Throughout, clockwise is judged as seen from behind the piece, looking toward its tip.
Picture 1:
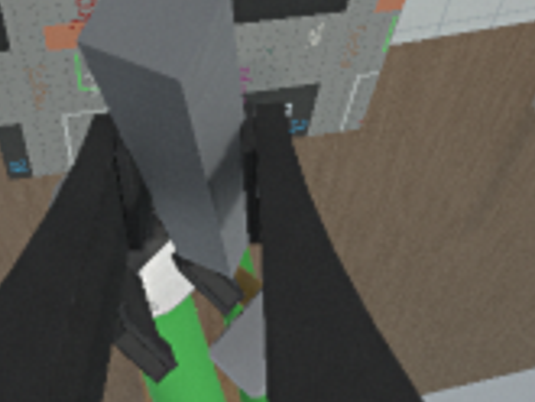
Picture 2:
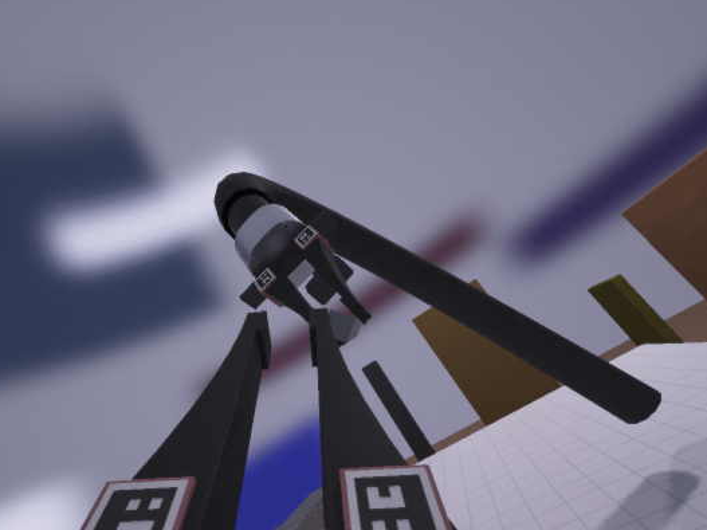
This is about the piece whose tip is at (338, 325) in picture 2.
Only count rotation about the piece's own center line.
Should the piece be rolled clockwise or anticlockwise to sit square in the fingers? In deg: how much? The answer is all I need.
26° anticlockwise
